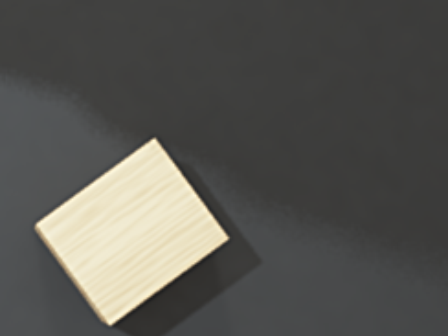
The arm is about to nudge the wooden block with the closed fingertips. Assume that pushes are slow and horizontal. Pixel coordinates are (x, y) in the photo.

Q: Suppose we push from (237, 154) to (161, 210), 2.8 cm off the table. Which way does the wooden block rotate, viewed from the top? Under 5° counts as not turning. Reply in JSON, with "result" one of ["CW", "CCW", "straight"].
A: {"result": "straight"}
